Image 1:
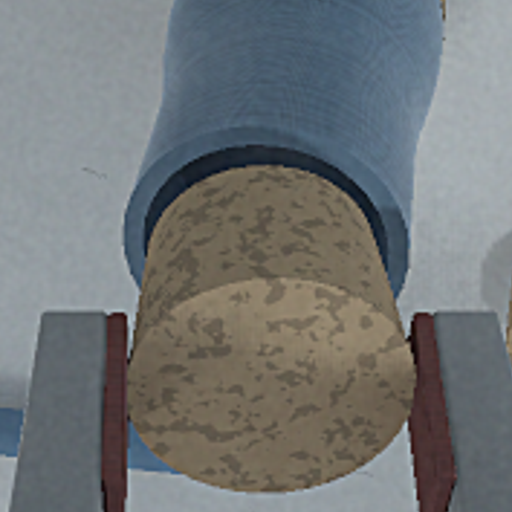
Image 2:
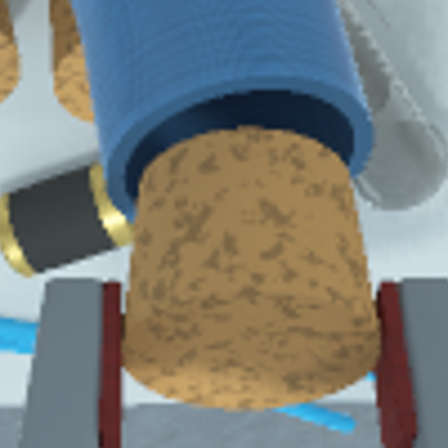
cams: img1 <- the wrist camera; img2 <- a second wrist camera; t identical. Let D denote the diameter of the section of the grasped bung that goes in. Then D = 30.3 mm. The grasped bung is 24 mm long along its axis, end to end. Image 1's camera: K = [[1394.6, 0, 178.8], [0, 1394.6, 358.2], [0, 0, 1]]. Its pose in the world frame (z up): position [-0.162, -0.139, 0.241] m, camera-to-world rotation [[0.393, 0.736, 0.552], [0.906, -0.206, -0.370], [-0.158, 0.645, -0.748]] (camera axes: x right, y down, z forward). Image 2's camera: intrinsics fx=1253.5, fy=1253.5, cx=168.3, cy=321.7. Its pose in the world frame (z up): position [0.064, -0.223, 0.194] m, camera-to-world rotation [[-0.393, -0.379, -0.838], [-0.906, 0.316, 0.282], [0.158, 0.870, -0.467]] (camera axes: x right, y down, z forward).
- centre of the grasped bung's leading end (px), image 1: (260, 261)
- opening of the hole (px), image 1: (264, 251)
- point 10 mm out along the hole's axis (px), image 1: (254, 299)
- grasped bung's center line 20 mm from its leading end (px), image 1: (268, 369)
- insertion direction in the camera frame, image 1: [0.16, -0.64, 0.75]
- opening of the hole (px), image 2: (239, 165)
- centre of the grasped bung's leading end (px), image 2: (244, 193)
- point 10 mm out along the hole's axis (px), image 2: (254, 228)
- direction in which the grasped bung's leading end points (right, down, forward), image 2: [0.00, -0.88, 0.48]
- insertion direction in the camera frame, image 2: [-0.16, -0.87, 0.47]
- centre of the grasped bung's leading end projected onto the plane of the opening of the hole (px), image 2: (239, 169)
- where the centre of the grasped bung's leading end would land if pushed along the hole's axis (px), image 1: (264, 243)
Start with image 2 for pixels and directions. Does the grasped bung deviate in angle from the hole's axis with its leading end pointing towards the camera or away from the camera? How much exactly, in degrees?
away, 2°
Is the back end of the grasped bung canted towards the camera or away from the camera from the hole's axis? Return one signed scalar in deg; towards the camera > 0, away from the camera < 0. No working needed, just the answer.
2
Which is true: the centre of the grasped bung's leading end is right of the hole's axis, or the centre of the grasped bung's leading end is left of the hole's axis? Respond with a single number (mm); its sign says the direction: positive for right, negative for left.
0
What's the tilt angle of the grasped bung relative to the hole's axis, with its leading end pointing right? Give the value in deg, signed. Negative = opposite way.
9
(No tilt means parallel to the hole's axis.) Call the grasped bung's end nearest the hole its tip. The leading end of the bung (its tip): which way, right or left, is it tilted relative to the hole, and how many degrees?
Right, 9°
